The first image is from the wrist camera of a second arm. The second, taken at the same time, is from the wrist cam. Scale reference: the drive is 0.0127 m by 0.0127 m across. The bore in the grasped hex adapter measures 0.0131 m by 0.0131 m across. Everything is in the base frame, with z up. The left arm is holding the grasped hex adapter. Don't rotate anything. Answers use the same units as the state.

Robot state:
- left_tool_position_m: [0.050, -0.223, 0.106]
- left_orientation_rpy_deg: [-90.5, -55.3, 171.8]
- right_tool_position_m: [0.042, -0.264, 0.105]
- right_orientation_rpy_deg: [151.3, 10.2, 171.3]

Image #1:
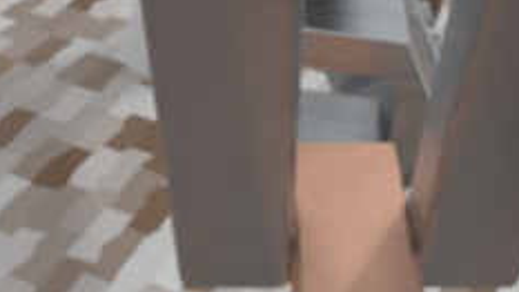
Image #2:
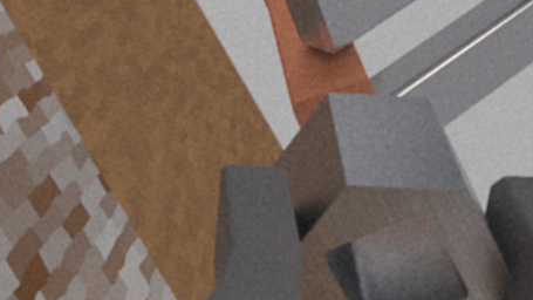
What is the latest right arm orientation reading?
[151.3, 10.2, 171.3]
